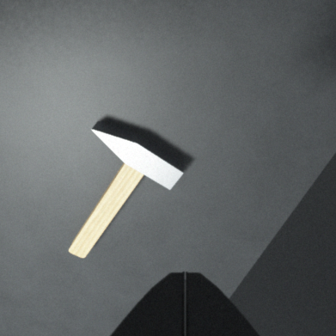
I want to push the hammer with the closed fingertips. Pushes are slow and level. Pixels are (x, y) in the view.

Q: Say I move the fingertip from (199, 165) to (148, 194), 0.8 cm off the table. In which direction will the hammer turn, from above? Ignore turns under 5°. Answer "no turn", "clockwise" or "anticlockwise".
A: clockwise

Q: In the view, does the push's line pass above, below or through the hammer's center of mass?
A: Below it

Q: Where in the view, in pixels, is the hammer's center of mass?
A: (141, 162)
